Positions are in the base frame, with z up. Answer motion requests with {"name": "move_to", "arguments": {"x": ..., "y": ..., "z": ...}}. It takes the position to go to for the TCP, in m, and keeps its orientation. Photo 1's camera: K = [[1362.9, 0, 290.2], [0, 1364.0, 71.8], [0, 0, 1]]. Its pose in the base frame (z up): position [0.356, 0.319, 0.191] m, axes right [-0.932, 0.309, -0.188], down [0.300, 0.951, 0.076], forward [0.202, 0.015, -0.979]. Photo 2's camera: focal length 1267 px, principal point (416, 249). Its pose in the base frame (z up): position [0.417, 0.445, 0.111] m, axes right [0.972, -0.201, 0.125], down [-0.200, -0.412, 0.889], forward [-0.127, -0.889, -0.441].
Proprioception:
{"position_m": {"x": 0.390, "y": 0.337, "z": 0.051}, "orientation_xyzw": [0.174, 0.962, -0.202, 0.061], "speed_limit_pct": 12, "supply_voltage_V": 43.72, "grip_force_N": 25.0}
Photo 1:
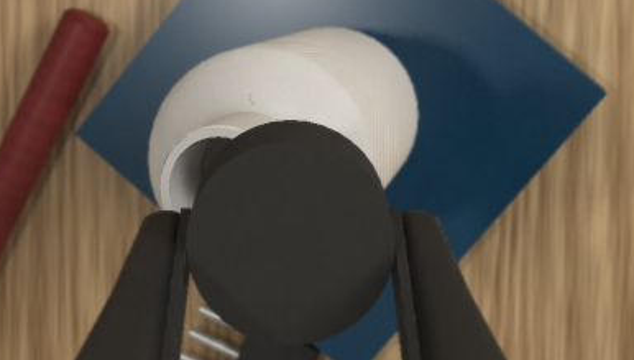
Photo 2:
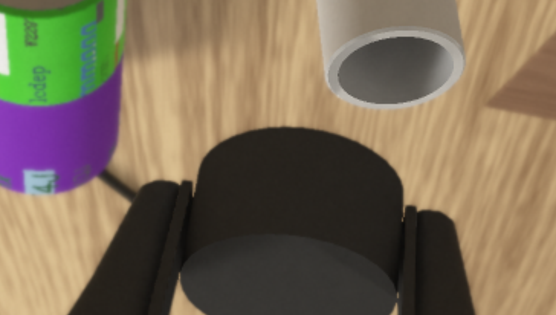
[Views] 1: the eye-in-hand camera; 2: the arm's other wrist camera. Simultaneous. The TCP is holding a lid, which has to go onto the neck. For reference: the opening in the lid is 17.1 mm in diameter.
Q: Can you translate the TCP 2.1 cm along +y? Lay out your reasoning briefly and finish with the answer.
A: Now at {"x": 0.390, "y": 0.337, "z": 0.051}
Move by {"x": 0.000, "y": 0.021, "z": 0.000}
x: 0.390 + 0.000 = 0.390
y: 0.337 + 0.021 = 0.358
z: 0.051 + 0.000 = 0.051
So: {"name": "move_to", "arguments": {"x": 0.390, "y": 0.358, "z": 0.051}}
